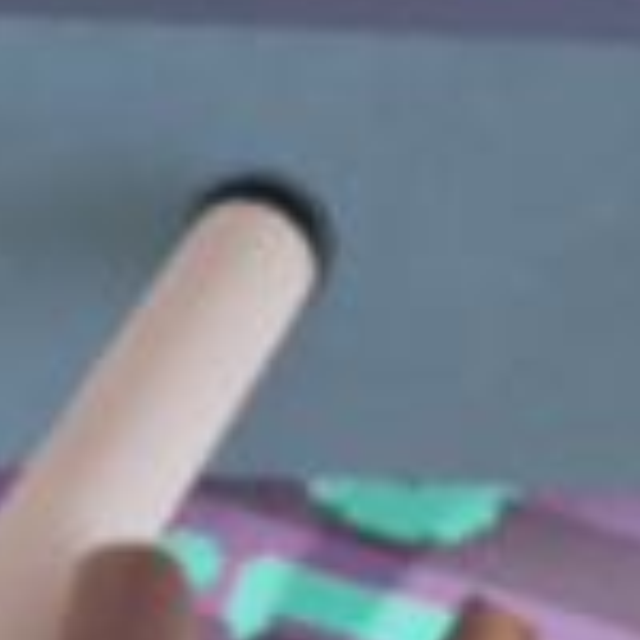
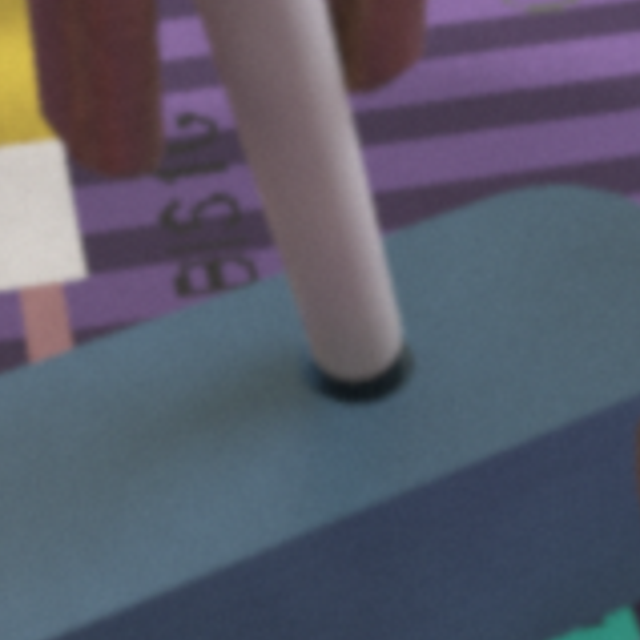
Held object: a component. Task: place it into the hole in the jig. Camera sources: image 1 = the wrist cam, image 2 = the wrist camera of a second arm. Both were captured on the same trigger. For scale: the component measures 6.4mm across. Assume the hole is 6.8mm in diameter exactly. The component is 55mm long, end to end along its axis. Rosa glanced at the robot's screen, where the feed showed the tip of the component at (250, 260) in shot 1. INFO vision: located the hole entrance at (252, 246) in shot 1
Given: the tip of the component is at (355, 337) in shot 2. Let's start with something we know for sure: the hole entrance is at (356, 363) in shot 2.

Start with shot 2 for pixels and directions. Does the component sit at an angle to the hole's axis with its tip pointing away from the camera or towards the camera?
away

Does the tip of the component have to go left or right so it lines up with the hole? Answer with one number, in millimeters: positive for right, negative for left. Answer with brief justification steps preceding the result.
Tip at (355, 337), hole at (356, 363)
Gap along the axis ≈ 2.5 mm
Pushed straight in, it lands at (356, 363)
Its miss has a component of 0.0 px right
Scale that way ≈ 14.1 px/mm
Offset = 0.0 / 14.1 = 0.0 mm
So: 0.0

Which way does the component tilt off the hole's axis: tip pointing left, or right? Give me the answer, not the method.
right
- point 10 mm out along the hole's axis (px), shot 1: (242, 303)
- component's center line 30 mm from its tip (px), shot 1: (23, 606)
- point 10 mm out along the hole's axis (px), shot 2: (354, 257)
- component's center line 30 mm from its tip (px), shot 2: (290, 110)
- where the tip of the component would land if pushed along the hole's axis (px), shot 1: (252, 246)

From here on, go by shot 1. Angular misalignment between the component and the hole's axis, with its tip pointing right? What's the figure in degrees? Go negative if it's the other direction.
13
